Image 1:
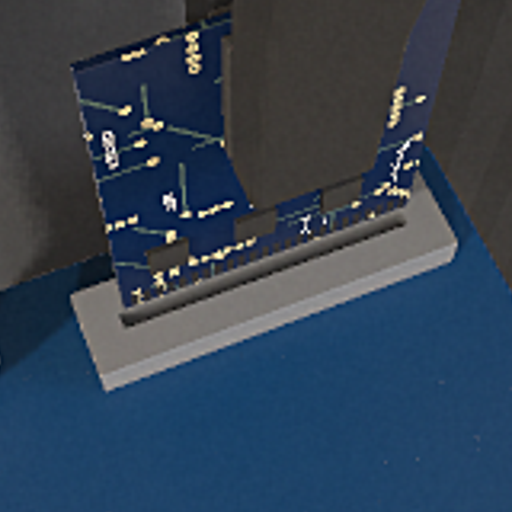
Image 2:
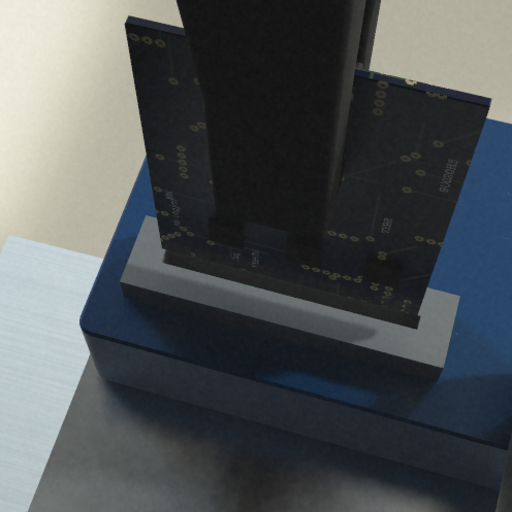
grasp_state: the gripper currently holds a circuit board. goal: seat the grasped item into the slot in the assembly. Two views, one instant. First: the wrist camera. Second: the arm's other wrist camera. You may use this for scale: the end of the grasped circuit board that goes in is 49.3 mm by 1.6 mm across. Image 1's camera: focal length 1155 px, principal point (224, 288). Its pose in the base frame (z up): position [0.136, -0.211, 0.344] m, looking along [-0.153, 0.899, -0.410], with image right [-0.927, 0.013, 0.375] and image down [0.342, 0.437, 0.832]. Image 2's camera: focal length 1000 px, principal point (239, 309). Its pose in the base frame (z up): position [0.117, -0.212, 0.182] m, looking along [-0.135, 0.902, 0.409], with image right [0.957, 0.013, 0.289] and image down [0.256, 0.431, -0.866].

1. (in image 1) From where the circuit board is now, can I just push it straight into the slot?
Yes. It's lined up and straight, so guide it straight in.
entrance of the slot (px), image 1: (265, 268)
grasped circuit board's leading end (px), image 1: (266, 252)
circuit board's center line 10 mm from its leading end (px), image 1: (267, 222)
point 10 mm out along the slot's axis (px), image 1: (266, 239)
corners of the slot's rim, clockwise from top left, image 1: (118, 313), (400, 210), (408, 224), (124, 329)
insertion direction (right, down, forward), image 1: [0.01, 0.44, 0.90]
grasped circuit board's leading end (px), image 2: (288, 278)
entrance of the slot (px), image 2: (288, 288)
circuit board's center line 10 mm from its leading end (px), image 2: (290, 252)
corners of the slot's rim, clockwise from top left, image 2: (165, 249), (420, 316), (417, 329), (160, 262)
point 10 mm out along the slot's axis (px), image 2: (290, 264)
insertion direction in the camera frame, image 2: [0.01, 0.43, 0.90]
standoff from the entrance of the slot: 5 mm
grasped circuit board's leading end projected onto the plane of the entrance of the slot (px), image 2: (287, 289)
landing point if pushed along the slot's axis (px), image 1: (265, 266)
